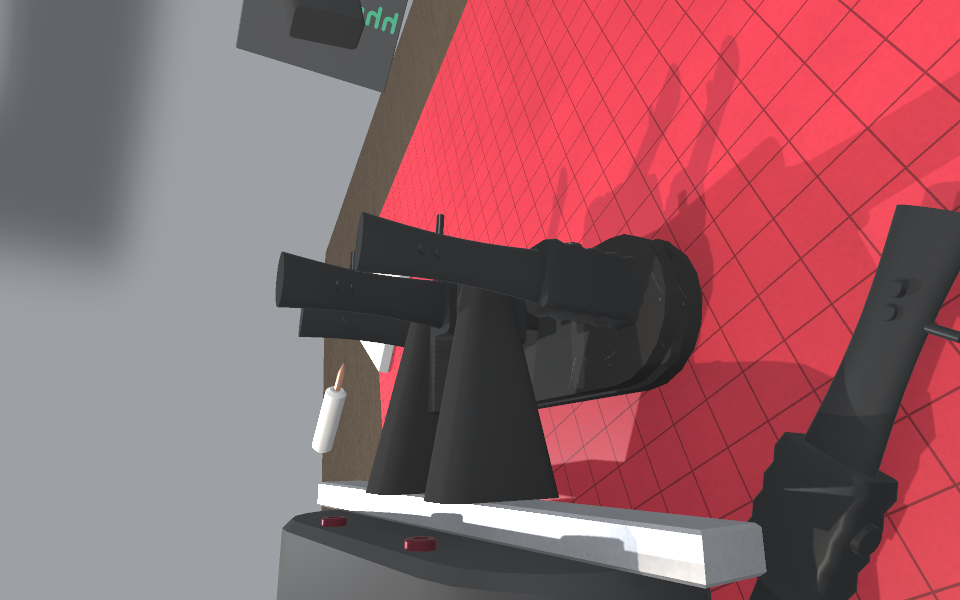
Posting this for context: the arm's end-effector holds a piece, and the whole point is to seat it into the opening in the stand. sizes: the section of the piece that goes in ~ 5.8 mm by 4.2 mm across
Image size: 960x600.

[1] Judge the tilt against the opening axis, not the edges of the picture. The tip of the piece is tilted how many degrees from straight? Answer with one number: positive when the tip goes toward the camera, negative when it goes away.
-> -10°
